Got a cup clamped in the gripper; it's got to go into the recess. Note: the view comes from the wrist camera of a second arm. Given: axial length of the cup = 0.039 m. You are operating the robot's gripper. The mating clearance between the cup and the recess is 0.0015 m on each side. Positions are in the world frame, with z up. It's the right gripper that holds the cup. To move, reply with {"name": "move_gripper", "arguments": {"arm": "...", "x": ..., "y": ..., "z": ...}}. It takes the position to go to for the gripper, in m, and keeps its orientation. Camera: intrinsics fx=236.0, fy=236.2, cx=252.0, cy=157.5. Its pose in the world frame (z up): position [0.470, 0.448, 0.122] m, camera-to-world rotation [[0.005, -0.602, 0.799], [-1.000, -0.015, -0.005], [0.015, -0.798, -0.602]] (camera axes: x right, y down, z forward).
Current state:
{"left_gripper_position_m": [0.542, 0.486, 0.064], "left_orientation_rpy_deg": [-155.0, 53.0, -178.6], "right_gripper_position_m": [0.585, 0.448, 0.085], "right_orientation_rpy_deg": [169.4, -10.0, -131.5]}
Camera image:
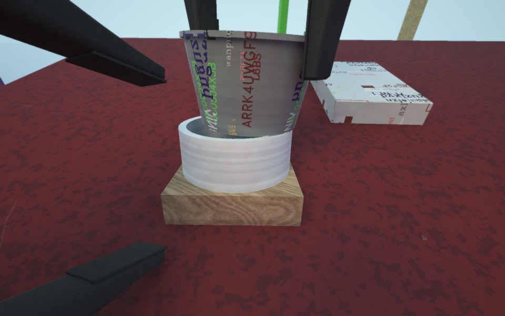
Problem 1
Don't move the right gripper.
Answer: {"name": "move_gripper", "arguments": {"arm": "right", "x": 0.585, "y": 0.448, "z": 0.085}}
